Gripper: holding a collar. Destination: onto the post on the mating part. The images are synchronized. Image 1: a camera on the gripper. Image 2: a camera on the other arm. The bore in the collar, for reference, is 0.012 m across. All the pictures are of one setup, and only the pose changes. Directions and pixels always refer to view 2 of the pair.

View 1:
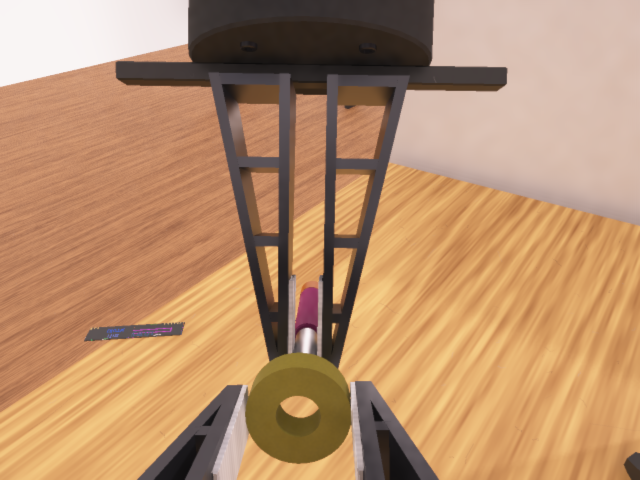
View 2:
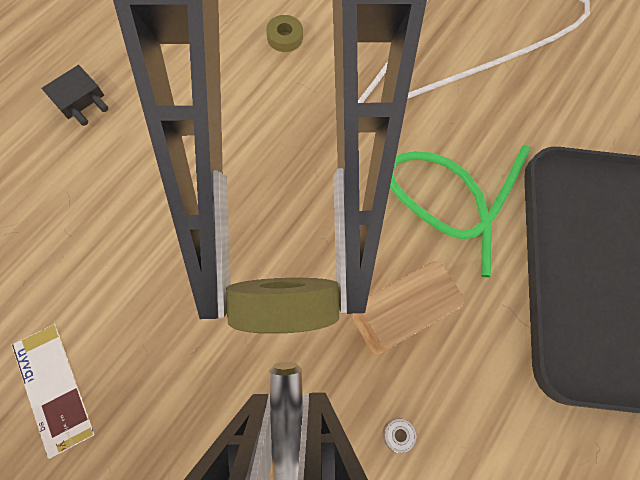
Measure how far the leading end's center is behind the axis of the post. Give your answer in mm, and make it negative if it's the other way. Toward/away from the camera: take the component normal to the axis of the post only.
0.0
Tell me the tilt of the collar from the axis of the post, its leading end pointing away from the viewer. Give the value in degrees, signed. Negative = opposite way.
0
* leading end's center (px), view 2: (284, 320)
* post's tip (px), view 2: (285, 365)

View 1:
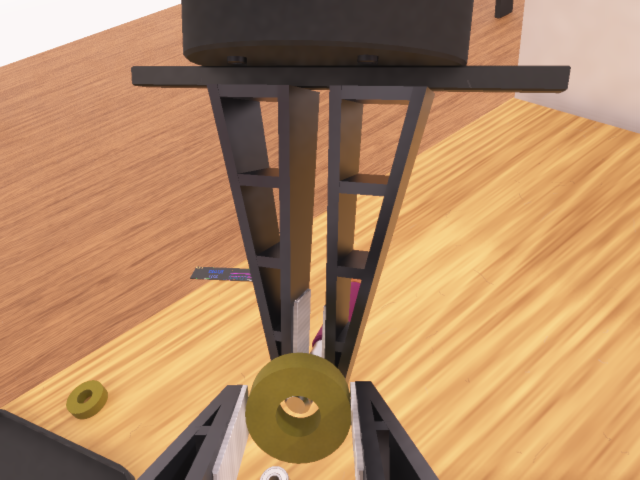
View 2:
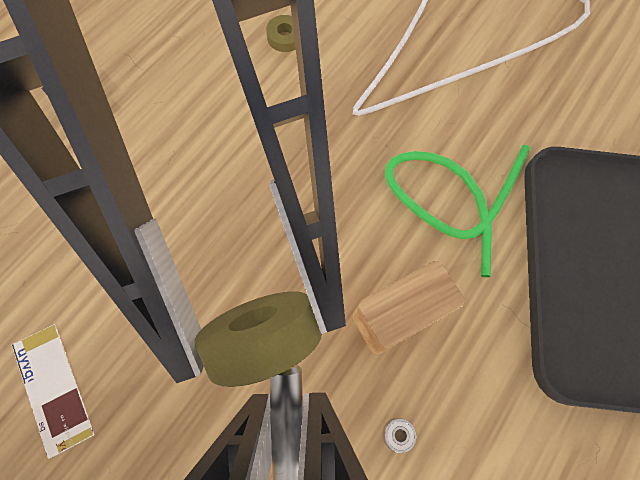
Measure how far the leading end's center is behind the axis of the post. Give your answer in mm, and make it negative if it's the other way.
-7.8
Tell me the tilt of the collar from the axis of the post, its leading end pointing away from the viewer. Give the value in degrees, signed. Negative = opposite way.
+8
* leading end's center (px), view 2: (265, 352)
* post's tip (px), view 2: (285, 365)

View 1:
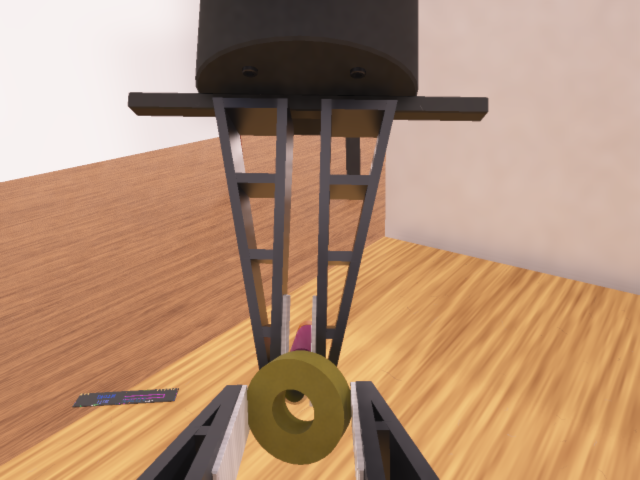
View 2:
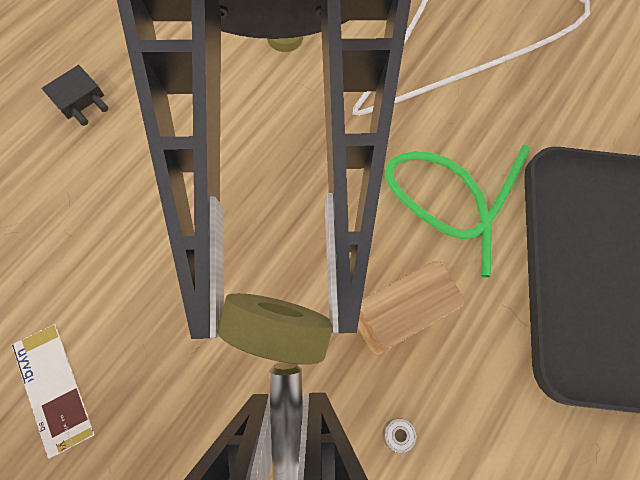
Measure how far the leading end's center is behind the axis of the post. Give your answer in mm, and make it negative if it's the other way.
+0.5
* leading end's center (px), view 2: (271, 343)
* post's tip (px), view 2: (285, 365)

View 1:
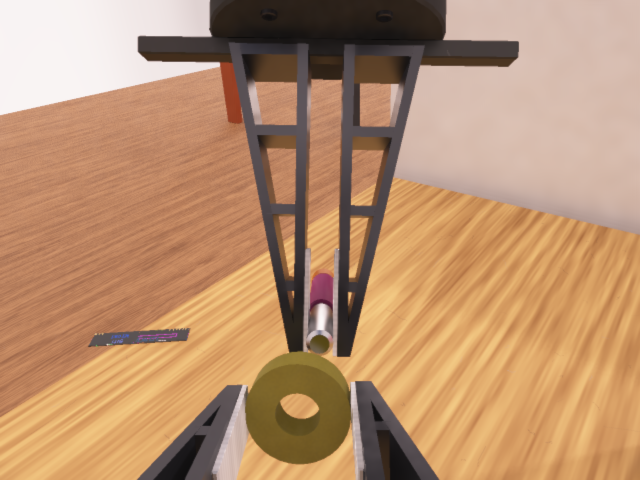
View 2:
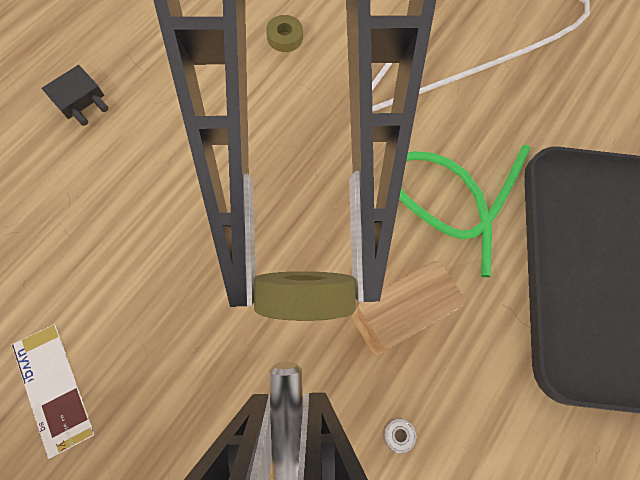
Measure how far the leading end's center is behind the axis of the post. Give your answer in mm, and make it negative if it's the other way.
+11.4
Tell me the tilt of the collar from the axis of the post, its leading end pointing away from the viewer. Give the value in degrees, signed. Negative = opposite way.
0
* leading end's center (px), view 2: (304, 309)
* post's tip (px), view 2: (285, 365)
